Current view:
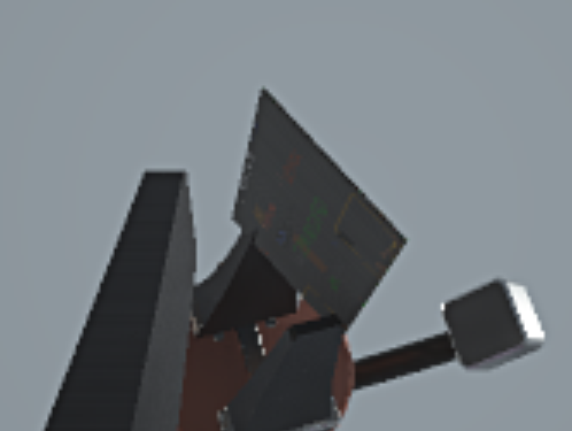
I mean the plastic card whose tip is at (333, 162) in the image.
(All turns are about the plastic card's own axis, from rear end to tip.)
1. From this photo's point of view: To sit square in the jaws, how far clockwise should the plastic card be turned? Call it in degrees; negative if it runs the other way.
25

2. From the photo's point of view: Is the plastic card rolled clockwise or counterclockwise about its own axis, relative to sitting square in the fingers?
counterclockwise

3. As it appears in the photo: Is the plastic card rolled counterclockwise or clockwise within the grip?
counterclockwise

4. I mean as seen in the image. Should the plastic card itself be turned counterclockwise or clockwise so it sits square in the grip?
clockwise
